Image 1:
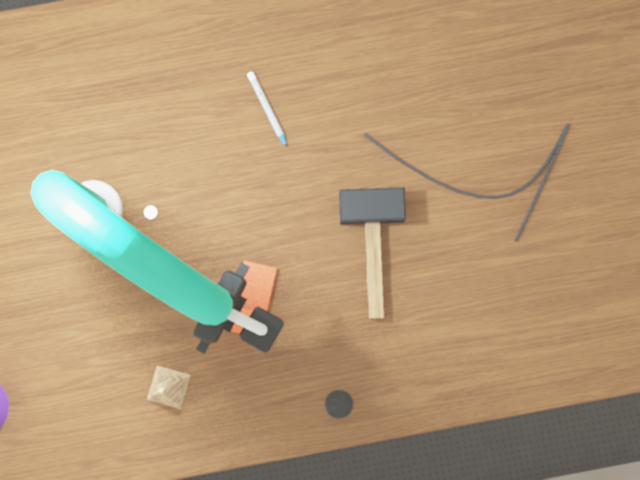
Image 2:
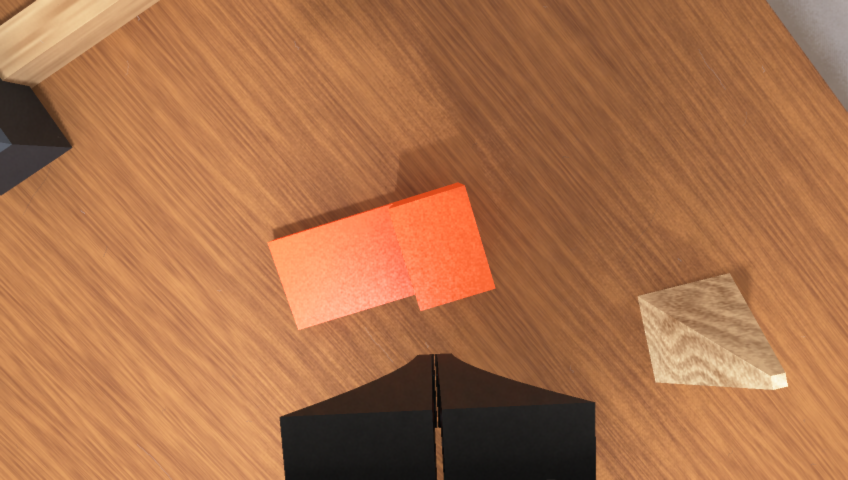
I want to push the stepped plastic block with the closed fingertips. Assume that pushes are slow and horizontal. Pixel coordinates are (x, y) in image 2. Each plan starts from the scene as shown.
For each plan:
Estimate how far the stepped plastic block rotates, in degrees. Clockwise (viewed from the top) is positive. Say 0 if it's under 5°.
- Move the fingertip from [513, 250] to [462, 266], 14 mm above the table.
16
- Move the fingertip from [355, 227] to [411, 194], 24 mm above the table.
20
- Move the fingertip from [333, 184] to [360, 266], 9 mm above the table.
-34
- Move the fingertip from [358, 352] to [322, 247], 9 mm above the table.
39
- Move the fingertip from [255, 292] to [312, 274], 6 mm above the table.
0
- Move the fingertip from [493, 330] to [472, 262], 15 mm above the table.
-20
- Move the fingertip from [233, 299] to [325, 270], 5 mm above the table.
0
